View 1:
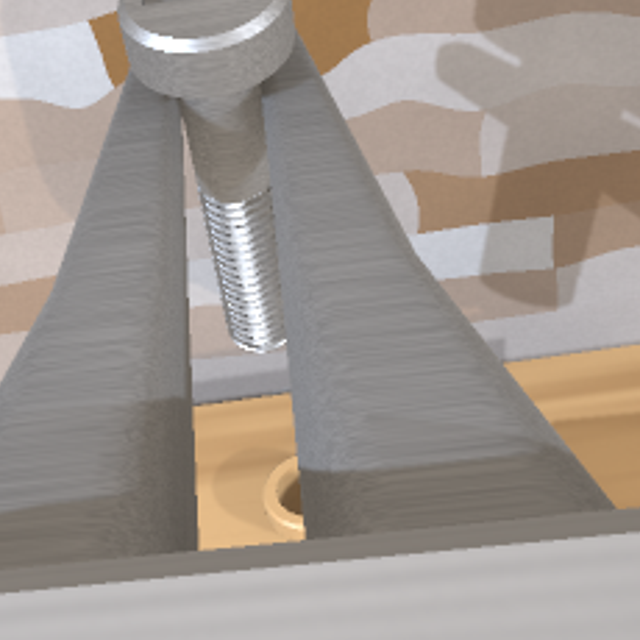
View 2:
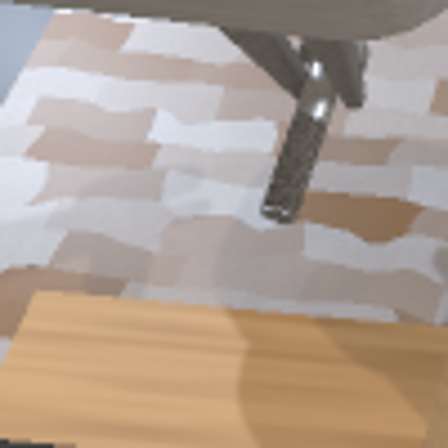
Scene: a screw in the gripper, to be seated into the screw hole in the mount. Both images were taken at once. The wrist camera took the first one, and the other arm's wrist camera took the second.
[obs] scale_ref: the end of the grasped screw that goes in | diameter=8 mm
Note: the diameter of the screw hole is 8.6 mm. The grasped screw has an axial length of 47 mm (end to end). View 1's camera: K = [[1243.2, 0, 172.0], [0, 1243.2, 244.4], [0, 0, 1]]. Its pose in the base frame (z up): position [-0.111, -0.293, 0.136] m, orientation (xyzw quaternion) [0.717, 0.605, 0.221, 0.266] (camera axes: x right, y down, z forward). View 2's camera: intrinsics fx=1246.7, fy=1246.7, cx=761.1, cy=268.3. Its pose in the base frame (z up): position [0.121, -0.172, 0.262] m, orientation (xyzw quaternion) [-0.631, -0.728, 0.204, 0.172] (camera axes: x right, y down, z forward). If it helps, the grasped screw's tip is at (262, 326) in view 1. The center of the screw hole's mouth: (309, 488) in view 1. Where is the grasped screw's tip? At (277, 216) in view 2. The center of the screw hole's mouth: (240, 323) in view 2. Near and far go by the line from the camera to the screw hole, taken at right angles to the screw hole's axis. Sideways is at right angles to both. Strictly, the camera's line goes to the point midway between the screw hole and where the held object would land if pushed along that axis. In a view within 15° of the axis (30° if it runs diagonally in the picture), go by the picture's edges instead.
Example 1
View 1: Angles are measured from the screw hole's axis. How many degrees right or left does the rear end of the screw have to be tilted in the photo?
2° left.
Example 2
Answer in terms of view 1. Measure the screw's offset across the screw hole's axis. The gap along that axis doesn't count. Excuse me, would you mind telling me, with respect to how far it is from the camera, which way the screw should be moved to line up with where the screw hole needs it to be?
Nearer the camera
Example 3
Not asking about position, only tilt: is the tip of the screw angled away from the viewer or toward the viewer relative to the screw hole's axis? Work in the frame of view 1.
Away
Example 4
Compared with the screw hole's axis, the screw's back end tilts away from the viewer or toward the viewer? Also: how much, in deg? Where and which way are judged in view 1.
7° toward
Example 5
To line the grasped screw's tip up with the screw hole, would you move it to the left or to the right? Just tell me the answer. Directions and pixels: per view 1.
Right
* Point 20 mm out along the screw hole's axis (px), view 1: (285, 381)
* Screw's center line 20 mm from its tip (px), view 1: (240, 204)
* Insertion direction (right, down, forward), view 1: [0.21, 0.74, 0.63]
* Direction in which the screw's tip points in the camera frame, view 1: [0.16, 0.67, 0.72]
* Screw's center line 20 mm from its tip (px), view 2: (304, 138)
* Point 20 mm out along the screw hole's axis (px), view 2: (270, 242)
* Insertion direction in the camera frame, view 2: [-0.11, 0.85, -0.51]
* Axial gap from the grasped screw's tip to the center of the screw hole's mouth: 27.6 mm
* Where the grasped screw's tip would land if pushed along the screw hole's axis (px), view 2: (237, 327)
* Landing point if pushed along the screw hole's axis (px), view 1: (297, 478)
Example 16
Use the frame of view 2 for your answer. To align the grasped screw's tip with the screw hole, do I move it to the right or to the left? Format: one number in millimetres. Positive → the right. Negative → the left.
0.4
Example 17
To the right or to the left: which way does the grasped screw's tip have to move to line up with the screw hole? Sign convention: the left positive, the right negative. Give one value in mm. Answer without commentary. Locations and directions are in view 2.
-0.4
